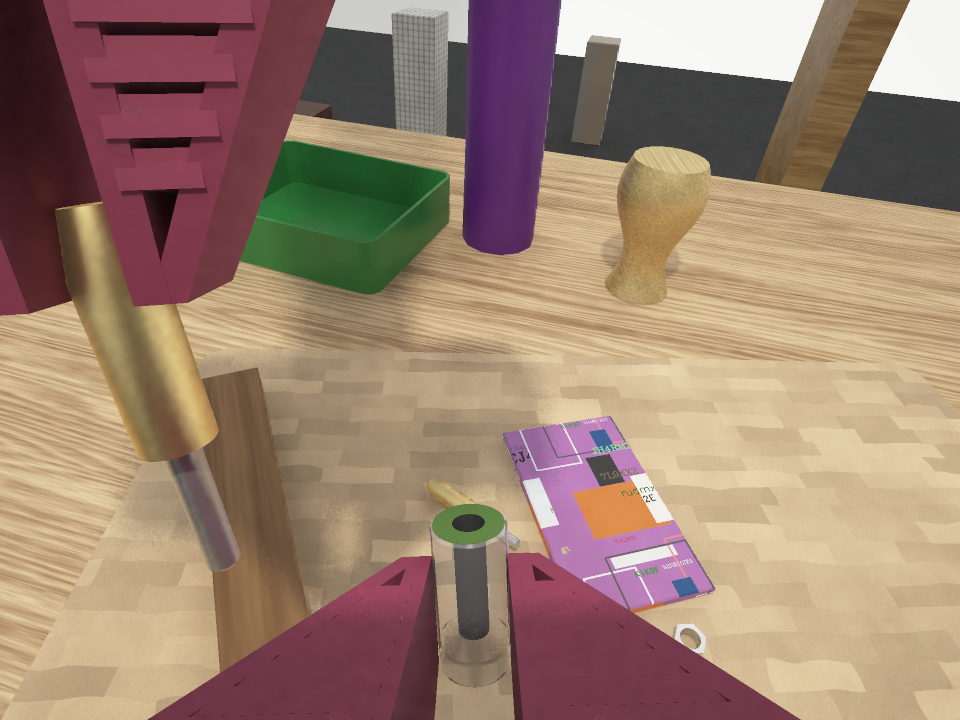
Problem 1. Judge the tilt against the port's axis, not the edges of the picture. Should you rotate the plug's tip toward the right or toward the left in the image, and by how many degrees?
Toward the left, 6°

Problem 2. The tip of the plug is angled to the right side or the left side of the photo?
It is angled to the right side.

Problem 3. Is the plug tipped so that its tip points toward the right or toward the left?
Its tip points toward the right.

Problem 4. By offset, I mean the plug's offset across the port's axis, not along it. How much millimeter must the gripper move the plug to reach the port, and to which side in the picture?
32 mm to the right

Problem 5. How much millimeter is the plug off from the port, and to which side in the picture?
32 mm to the left

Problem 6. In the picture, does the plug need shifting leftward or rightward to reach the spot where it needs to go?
It needs shifting rightward.

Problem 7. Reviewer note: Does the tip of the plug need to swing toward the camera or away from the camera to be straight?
The tip needs to swing 6° toward the camera.
